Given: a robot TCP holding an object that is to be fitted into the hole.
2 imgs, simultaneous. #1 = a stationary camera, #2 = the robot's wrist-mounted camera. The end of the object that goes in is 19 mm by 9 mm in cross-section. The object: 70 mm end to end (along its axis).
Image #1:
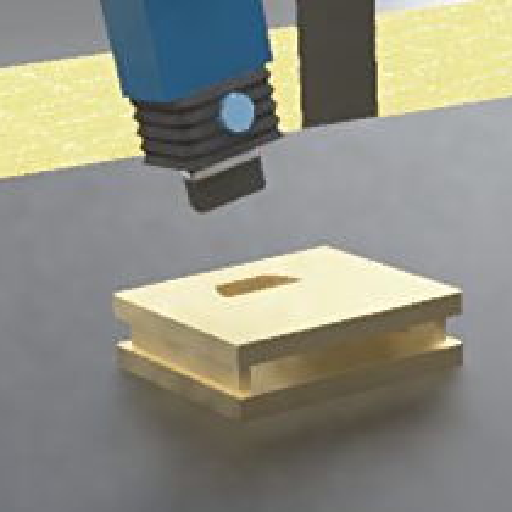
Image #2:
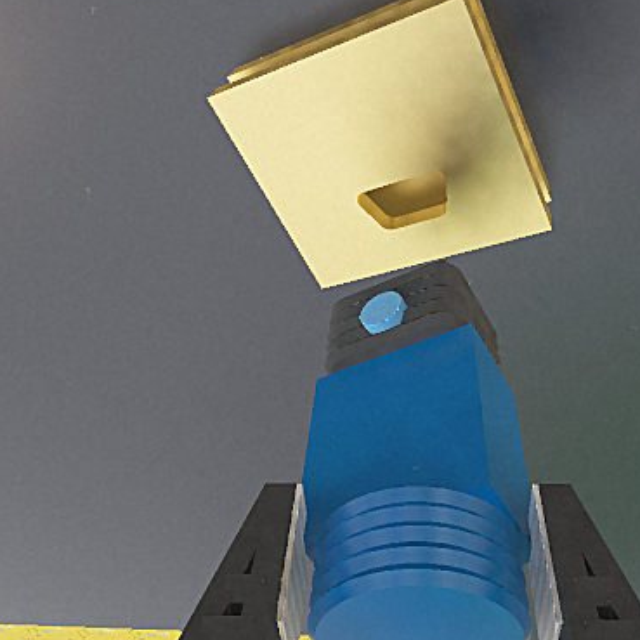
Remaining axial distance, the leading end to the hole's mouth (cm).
1.8 cm
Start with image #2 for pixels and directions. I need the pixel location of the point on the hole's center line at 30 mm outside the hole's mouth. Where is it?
[381, 287]
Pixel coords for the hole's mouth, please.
[406, 202]
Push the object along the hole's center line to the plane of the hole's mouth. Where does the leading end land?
[425, 240]
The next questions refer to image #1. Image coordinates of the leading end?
[224, 199]
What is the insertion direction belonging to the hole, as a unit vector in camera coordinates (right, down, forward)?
[0.07, 0.89, 0.44]
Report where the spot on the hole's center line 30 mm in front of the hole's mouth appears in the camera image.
[246, 151]
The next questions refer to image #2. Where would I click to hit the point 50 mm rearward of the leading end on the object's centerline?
[417, 498]
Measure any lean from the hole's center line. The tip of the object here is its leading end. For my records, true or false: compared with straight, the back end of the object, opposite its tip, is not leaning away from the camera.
True
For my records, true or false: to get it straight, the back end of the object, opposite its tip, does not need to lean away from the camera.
False
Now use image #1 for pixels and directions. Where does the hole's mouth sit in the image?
[253, 284]
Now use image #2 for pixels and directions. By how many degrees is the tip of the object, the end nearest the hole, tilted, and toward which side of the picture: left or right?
8° to the left
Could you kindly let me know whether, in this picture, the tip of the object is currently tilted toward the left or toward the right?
The tip is tilted toward the left.
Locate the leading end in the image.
[414, 288]
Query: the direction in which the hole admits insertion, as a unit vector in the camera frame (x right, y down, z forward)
[0.18, -0.56, 0.81]
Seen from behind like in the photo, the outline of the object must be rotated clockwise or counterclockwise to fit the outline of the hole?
clockwise
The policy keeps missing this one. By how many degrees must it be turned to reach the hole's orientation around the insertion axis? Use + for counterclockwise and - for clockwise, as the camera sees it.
-3°
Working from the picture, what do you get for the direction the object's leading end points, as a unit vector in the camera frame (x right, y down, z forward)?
[0.03, -0.55, 0.83]
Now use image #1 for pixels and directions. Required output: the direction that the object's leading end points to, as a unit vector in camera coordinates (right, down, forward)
[0.22, 0.86, 0.46]
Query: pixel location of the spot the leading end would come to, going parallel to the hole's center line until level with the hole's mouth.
[228, 275]
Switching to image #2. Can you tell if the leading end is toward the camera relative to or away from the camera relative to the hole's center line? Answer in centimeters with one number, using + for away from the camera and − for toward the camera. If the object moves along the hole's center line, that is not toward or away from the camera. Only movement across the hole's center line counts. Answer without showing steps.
0.9
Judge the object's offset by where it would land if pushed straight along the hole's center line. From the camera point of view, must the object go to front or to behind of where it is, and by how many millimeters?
To front, 9 mm
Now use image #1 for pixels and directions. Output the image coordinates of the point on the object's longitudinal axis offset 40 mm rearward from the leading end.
[185, 23]
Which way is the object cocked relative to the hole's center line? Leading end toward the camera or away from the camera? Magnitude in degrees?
away, 2 degrees
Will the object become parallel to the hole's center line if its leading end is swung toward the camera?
yes
